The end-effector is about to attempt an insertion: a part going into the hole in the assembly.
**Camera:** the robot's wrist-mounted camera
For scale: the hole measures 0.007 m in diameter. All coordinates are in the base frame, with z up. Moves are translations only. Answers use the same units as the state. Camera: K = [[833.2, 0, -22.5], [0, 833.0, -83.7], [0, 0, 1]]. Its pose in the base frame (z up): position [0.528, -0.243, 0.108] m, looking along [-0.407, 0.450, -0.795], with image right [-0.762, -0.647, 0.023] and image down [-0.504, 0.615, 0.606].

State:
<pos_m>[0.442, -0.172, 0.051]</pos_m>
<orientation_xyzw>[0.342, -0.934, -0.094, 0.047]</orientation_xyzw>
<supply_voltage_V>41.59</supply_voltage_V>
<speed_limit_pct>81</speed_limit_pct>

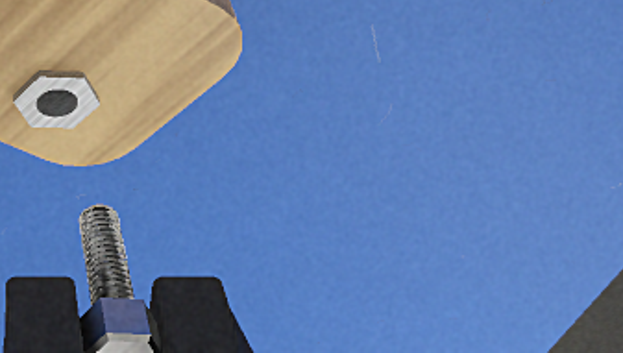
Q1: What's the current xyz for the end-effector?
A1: [0.442, -0.172, 0.051]

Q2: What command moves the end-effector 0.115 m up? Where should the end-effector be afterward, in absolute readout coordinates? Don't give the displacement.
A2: [0.442, -0.172, 0.166]

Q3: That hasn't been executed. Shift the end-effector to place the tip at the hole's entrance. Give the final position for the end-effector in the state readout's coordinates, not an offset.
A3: [0.447, -0.171, 0.031]
